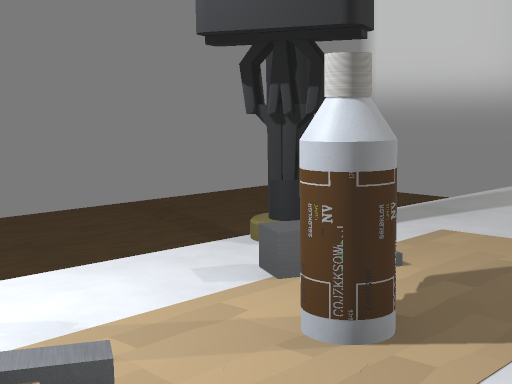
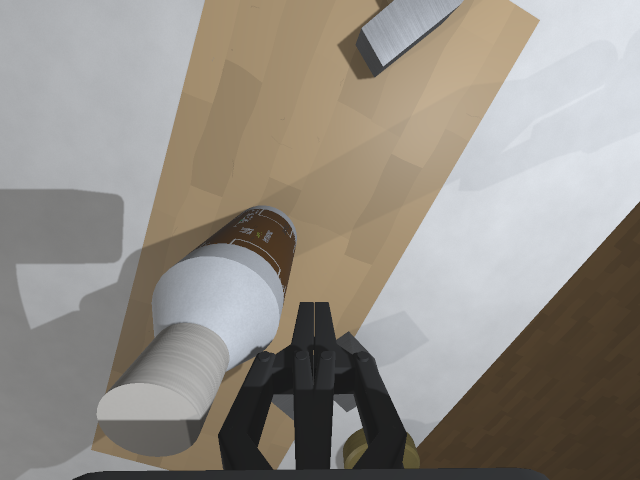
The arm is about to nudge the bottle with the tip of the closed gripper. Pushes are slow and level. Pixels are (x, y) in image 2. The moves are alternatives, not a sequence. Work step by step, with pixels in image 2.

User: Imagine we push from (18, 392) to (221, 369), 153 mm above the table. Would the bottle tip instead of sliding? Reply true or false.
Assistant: Center of mass: (243, 270)
The push is 153 mm up, and the edge of the base is 29 mm past the center of mass.
Tipping takes table friction over about 0.2, and most tables have more.
Answer: true

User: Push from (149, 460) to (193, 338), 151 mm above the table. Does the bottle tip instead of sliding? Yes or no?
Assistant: Center of mass: (243, 270)
The push is 151 mm up, and the edge of the base is 29 mm past the center of mass.
Tipping takes table friction over about 0.2, and most tables have more.
Answer: Yes
